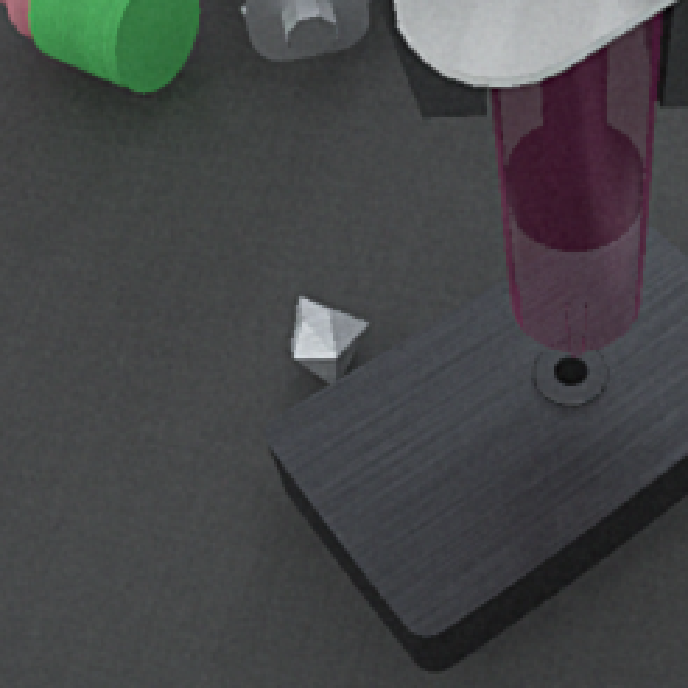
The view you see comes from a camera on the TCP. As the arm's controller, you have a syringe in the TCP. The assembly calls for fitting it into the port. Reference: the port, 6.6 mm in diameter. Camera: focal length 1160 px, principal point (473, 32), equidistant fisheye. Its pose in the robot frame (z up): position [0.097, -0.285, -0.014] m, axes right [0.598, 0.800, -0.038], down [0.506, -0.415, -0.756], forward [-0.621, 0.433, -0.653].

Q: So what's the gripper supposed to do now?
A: Tilt the syringe's top 5 degrees farther from the camera, pivoting on its tip. Shift the syringe 3.1 mm farther from the camera. Then guide it straight in.
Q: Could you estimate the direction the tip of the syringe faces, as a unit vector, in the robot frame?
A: [-0.05, 0.08, -1.00]
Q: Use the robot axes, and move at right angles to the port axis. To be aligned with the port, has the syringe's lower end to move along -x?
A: Yes
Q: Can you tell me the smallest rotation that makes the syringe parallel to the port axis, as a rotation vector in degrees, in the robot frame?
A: [-5, -3, 0]
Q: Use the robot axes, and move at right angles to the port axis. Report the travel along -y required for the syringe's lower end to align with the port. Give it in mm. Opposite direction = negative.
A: -1.5
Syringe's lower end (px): (576, 350)
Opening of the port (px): (570, 371)
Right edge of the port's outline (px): (588, 371)
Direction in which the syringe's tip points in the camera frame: [0.07, 0.70, 0.71]
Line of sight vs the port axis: 32 degrees
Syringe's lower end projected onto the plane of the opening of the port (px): (574, 385)
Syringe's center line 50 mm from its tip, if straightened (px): (585, 157)
